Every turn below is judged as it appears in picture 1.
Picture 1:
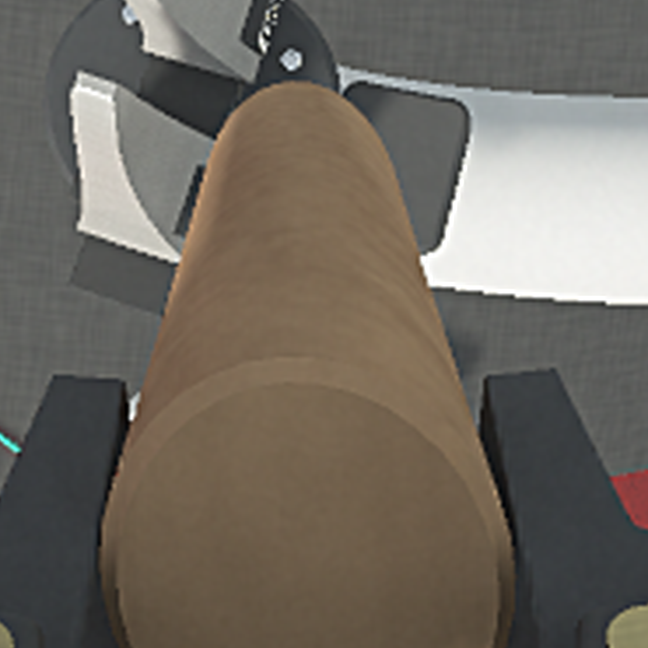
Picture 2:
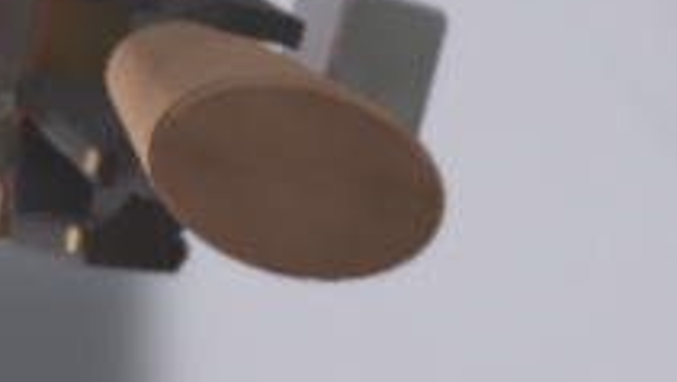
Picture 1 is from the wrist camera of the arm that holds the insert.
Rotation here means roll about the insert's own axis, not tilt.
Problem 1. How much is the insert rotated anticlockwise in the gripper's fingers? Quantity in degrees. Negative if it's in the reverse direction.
3
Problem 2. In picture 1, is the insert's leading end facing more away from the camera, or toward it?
away
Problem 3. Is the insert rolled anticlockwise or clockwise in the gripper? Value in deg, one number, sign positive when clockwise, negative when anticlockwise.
-3
